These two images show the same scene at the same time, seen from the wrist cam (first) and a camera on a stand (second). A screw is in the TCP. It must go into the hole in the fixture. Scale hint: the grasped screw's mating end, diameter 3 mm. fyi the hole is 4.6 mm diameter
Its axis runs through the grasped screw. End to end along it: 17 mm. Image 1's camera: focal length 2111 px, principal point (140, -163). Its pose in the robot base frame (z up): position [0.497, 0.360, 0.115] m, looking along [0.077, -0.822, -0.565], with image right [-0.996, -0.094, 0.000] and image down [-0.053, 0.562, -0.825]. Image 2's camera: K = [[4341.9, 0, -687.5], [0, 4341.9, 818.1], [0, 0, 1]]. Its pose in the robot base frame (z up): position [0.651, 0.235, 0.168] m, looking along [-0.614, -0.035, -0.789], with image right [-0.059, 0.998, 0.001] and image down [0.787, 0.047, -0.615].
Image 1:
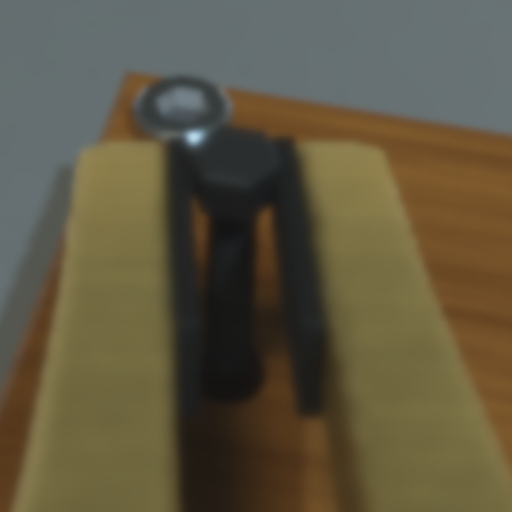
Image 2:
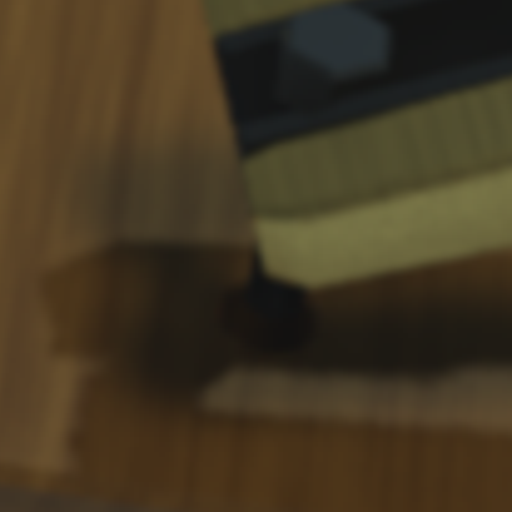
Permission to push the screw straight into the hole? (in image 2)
Yes. It's lined up and straight, so slide it straight in.
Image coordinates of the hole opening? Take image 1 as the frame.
(227, 371)
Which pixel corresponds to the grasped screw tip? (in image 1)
(228, 358)
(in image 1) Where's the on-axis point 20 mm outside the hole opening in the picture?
(236, 123)
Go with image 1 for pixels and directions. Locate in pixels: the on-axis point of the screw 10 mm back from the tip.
(232, 239)
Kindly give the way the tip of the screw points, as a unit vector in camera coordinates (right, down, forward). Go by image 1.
[0.00, 0.83, 0.56]
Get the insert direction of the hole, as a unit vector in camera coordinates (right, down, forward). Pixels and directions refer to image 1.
[0.00, 0.83, 0.56]
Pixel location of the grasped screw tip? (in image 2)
(274, 299)
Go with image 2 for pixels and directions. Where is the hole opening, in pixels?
(269, 315)
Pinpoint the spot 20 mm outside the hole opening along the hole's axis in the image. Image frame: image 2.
(347, 0)
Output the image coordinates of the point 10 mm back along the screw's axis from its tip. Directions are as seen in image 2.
(311, 146)
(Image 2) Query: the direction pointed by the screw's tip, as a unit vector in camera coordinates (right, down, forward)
[0.00, 0.61, 0.79]
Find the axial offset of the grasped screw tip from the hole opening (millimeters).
1
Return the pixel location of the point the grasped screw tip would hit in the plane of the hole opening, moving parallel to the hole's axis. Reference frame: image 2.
(270, 315)
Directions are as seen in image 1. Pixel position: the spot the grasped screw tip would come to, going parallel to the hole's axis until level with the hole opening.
(227, 371)
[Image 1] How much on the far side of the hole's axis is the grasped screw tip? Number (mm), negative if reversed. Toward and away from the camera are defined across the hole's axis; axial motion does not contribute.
0
